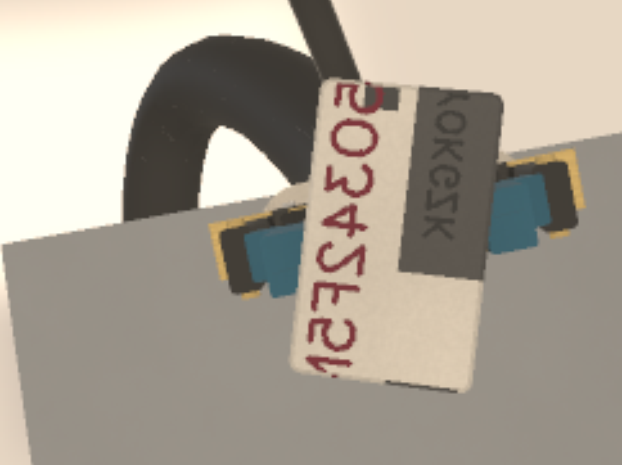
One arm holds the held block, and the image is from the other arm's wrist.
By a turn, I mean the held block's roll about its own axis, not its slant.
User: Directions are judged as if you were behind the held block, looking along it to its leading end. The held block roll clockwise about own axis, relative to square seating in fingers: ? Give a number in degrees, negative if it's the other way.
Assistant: -18
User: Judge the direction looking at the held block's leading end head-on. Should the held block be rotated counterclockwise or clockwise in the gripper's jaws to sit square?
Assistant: Counterclockwise
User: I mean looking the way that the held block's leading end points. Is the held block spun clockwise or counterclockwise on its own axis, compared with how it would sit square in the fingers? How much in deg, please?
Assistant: 18 degrees counterclockwise
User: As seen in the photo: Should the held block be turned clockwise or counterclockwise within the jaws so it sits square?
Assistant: Counterclockwise
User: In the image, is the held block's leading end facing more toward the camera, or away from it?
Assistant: Toward
